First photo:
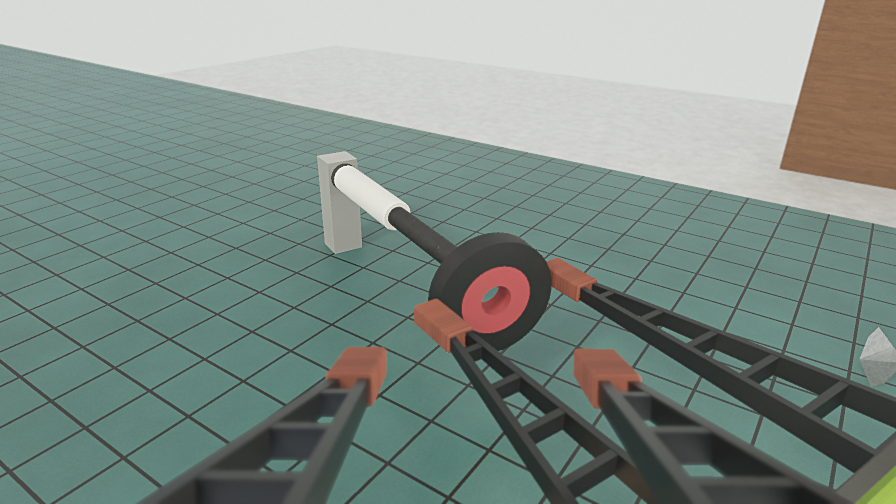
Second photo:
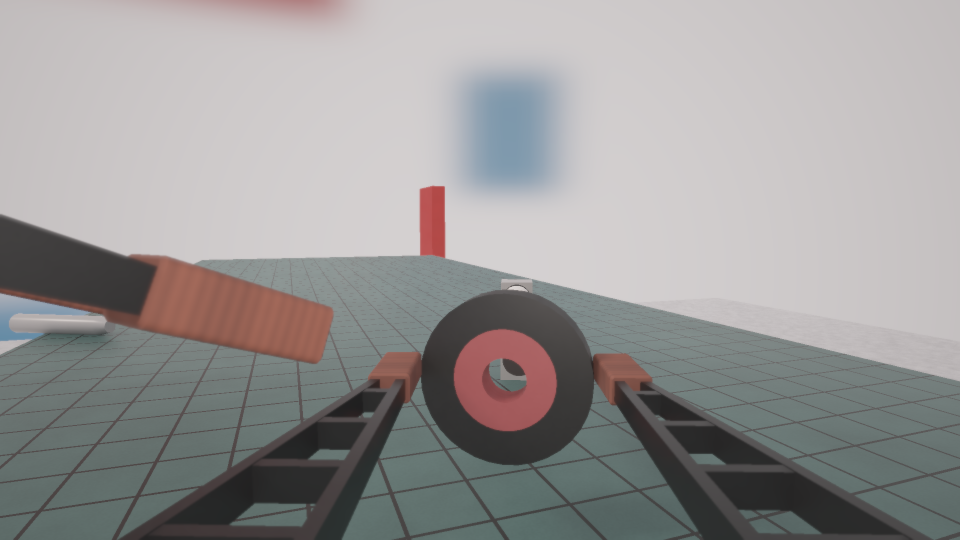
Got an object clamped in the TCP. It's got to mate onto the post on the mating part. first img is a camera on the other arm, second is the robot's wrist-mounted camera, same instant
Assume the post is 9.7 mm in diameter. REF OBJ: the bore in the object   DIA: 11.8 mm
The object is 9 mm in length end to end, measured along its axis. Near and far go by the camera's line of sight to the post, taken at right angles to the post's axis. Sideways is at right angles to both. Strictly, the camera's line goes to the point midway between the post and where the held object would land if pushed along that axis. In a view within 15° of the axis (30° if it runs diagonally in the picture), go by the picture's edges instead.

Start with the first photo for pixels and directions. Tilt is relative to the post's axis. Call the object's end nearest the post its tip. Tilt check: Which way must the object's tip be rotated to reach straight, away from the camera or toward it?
The tip must be rotated 6.1° toward the camera.
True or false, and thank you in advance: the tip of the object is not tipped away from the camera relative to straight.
False
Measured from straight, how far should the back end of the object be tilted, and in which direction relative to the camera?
6.1°, away from the camera
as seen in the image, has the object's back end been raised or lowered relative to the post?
it's been lowered.
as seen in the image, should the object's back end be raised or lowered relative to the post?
it should be raised.
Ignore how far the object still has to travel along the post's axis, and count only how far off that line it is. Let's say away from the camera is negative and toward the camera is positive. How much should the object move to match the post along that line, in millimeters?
-1.8 mm
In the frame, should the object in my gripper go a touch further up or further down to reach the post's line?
up
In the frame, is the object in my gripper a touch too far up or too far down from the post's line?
down
